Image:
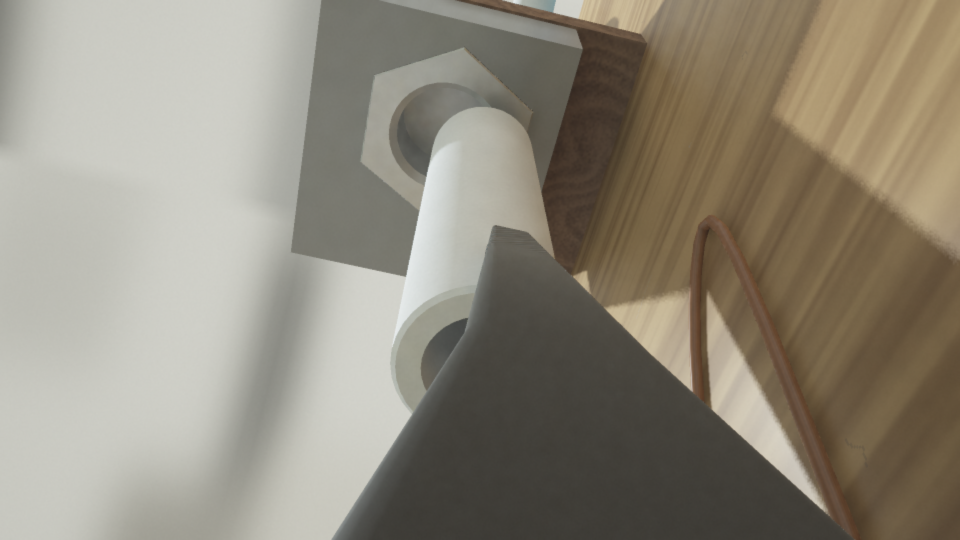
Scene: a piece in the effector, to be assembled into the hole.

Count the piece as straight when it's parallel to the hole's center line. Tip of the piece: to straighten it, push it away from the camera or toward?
Toward
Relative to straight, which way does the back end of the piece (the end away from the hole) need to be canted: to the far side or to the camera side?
Far side
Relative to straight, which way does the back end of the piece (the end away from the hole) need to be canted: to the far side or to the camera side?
Far side
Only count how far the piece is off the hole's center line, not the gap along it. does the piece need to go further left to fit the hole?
yes
